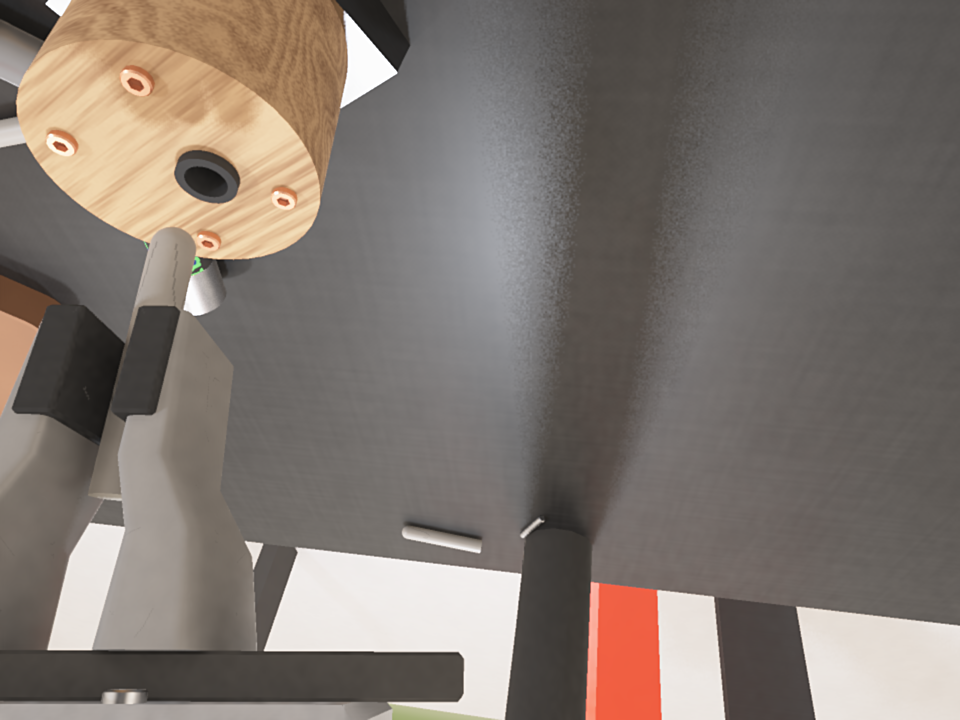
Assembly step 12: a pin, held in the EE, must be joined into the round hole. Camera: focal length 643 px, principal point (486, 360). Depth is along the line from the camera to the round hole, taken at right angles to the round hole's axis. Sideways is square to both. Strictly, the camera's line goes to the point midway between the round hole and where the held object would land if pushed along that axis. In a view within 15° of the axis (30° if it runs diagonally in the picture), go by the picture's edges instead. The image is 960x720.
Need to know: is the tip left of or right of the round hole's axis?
left
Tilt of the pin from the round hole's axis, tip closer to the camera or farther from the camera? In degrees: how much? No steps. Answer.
closer, 8.2°
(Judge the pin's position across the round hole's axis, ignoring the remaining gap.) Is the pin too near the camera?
Yes
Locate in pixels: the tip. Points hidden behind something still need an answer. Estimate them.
(177, 230)
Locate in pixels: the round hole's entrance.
(206, 182)
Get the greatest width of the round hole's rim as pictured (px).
46 px
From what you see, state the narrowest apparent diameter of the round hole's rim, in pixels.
27 px
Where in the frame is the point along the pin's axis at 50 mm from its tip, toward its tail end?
(118, 486)
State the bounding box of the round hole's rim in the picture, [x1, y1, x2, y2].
[184, 166, 228, 197]
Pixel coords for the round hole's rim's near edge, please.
(211, 169)
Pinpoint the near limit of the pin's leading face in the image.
(179, 225)
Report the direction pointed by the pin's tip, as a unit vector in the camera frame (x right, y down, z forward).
[0.03, -0.93, 0.36]
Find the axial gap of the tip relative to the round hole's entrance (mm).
18 mm
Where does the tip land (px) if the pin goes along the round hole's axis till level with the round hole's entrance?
(201, 165)
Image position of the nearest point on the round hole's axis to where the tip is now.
(183, 246)
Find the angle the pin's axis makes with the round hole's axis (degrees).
9.7°
